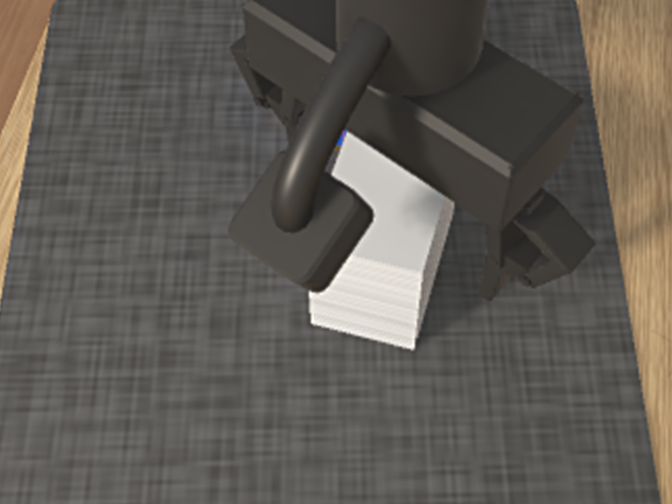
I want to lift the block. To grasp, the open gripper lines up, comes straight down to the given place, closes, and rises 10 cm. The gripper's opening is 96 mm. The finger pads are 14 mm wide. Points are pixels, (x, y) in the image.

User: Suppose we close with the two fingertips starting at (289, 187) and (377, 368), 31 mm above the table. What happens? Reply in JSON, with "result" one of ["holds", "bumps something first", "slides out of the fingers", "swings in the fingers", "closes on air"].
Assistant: {"result": "slides out of the fingers"}
